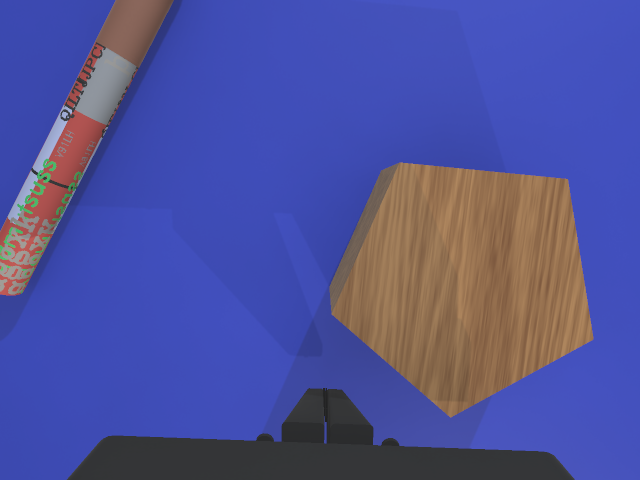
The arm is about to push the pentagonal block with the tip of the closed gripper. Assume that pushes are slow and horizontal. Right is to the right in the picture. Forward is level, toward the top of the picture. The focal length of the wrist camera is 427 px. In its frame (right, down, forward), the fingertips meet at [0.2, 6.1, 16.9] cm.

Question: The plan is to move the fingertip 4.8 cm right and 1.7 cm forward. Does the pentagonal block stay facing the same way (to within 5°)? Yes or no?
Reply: No

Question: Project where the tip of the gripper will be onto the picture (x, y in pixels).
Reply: [446, 353]
